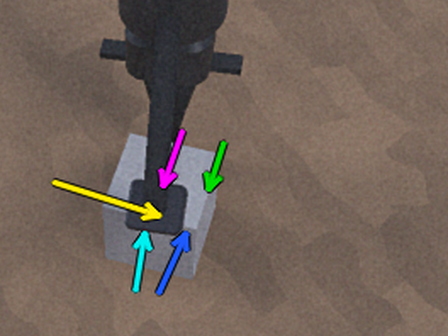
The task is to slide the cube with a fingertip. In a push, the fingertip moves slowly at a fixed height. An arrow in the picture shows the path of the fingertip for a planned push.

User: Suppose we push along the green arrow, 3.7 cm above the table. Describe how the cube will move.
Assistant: It slides, and turns clockwise by about 15° (seen from above).
